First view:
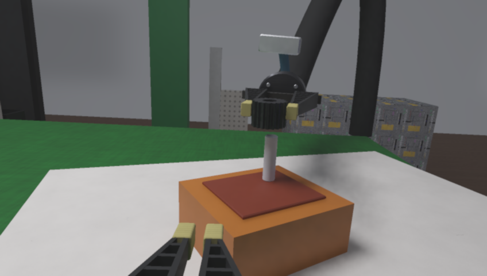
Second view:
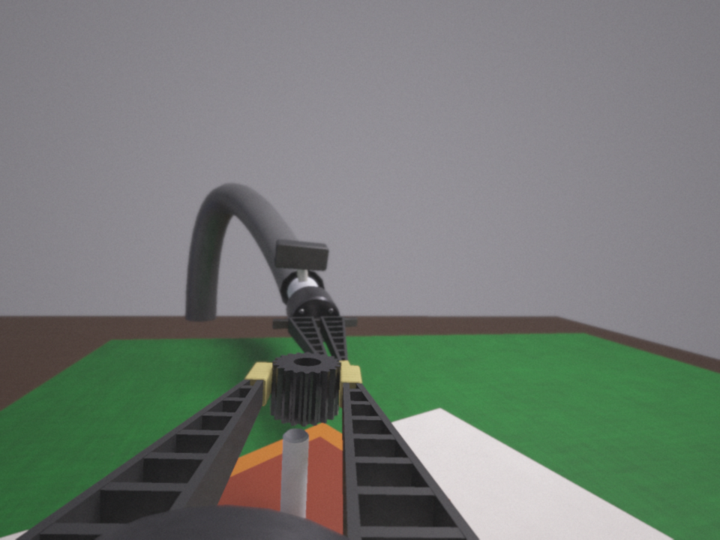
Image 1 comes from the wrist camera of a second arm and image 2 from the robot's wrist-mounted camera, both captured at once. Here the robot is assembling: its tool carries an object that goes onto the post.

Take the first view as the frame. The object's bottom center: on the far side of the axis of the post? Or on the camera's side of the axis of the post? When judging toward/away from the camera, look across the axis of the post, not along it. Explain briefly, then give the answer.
The first view: bottom at [268, 125], post at [271, 135]
The second view: bottom at [304, 410], post at [296, 433]
Let g be the gap along the axis, d the offset away from the first view's camera, and s the offset to the right in the first view
s ≈ -3.5 mm
In the first view it looks 8.7 mm out along the axis: 0.97 g + 0.23 d = 8.7
In the second view it looks 9.9 mm out along the axis: 0.87 g - 0.49 d = 9.9
Solving: g = 9.7 mm, d = -3.0 mm
So: camera's side
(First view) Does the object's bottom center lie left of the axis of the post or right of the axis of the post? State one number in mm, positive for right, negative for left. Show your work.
Bottom at [268, 125], post at [271, 135]
Gap along the axis ≈ 9.6 mm
Pushed straight on, it lands at [267, 135]
Its miss has a component of 3.8 px left
Scale that way ≈ 1.09 px/mm
Offset = 3.8 / 1.09 = 3.5 mm
So: -3.5
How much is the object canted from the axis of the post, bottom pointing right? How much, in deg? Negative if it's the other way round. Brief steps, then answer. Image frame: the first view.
Bottom at [268, 125]
20 mm back along its center line: [269, 103]
If it were straight, that would be at [269, 103]
The difference has a component of 0.3 px left
At about 1.12 px/mm, that's 0.3 / 1.12 = 0.3 mm
Its back end leans asin(0.3 / 20) = 1° that way, so its bottom points right
So: 1
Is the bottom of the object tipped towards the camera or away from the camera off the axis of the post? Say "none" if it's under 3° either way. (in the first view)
none
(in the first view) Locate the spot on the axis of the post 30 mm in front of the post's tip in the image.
[273, 103]
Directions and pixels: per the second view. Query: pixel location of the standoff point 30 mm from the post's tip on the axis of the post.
[298, 370]
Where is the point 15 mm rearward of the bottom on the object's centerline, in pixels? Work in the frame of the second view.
[306, 378]
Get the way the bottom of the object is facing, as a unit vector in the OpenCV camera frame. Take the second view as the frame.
[-0.06, 1.00, 0.04]
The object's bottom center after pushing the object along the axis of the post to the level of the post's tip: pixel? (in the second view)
[303, 430]
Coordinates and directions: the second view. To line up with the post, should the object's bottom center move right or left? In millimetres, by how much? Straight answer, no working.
3.5 mm left
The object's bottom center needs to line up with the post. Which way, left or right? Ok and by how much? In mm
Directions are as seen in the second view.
3.5 mm left
